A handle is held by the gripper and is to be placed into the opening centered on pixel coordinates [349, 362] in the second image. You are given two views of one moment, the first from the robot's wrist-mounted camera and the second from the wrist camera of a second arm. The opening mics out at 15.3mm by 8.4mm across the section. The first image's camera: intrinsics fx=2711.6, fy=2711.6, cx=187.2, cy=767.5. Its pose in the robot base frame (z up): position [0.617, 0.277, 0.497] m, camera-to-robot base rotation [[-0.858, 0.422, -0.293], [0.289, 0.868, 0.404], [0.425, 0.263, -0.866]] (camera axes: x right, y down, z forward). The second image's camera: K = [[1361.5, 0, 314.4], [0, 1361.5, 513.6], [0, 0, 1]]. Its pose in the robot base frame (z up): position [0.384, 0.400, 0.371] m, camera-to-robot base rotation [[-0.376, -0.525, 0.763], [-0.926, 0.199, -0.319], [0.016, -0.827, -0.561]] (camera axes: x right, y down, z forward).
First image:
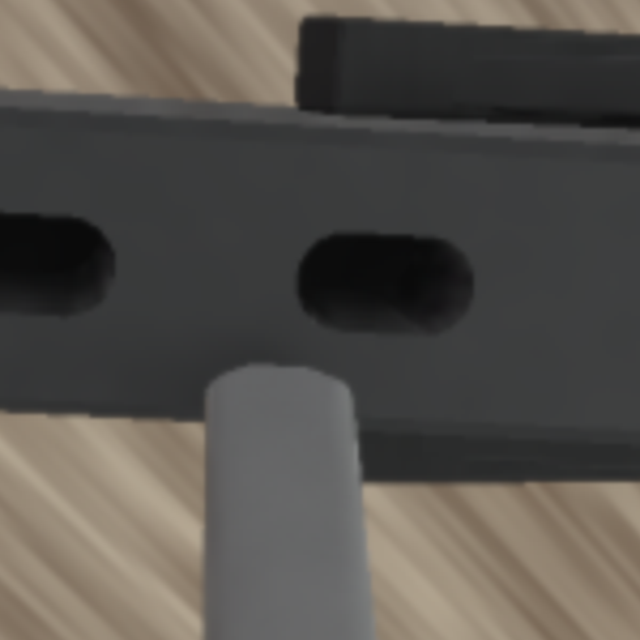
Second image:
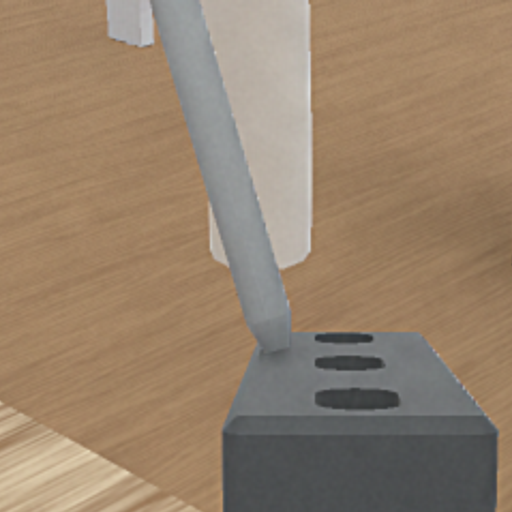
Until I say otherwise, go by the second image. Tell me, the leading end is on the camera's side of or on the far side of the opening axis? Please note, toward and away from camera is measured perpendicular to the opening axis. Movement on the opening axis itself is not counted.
Far side
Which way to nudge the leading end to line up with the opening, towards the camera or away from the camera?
Towards
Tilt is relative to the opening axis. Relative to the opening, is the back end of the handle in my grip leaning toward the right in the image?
No
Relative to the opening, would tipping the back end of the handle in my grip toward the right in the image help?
Yes
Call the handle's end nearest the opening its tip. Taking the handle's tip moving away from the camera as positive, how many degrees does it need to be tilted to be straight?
3°
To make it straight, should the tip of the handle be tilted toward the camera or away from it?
The tip should be tilted 3° away from the camera.
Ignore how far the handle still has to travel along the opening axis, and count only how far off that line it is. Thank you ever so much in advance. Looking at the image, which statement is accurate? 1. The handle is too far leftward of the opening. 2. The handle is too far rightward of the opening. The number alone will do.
1
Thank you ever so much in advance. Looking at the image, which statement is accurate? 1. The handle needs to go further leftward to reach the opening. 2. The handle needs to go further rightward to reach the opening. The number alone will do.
2
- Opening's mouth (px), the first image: [385, 284]
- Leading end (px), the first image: [278, 384]
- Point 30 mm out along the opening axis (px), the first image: [440, 329]
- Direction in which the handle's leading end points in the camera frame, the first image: [0.01, -0.54, 0.84]
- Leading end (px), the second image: [278, 349]
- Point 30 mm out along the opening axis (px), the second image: [351, 104]
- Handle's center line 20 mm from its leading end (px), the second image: [232, 194]
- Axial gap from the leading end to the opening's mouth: 0.8 mm
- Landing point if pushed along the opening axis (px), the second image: [278, 355]
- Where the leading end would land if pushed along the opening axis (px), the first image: [277, 383]
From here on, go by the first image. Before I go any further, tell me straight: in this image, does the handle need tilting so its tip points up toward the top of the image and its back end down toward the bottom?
No
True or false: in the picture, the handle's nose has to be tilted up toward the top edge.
False
